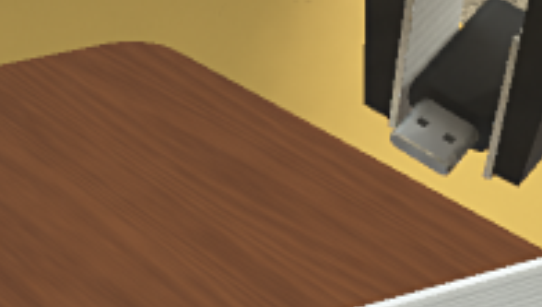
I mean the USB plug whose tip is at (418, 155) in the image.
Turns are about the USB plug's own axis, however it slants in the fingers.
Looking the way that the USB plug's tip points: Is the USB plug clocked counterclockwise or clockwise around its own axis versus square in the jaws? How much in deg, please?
6° counterclockwise
